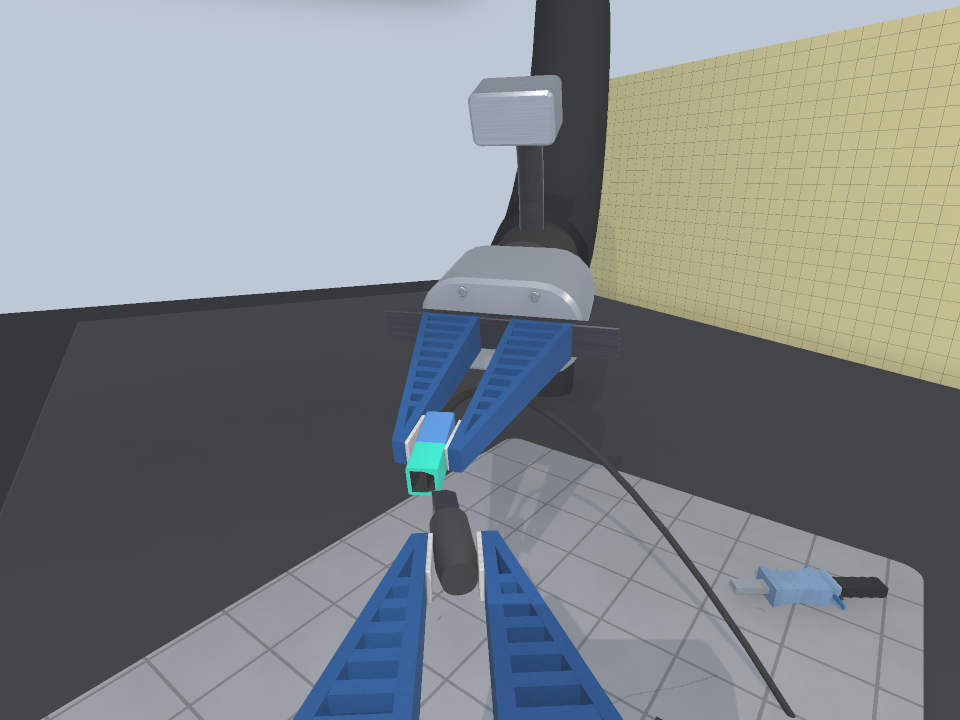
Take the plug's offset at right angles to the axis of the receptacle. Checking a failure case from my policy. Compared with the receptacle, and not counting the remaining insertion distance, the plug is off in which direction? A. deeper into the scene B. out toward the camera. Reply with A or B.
A

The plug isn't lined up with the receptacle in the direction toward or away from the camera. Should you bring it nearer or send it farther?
Nearer

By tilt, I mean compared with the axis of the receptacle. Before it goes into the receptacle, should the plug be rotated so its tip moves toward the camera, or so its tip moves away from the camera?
It should be rotated so its tip moves toward the camera.

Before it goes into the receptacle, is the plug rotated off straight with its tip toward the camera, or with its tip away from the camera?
It's rotated with its tip away from the camera.

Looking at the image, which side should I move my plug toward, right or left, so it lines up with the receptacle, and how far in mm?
Left, 7.9 mm

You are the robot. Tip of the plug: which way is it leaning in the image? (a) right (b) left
b
